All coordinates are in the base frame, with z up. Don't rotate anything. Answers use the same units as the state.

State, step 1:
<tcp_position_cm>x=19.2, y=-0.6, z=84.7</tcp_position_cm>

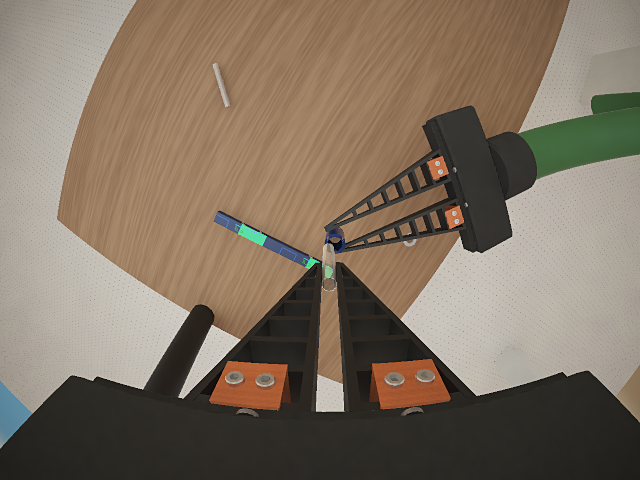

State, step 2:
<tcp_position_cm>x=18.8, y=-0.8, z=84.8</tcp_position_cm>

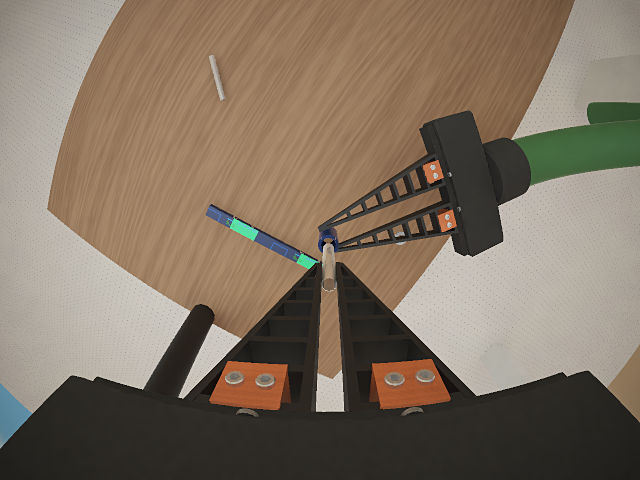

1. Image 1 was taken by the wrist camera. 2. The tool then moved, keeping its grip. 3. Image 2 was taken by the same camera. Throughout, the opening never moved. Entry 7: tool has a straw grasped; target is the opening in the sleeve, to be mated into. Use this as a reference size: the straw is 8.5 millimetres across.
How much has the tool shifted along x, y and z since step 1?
x=-0.4, y=-0.2, z=0.1

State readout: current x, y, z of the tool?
x=18.8, y=-0.8, z=84.8

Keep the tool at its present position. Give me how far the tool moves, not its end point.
x=0.0, y=0.0, z=0.0
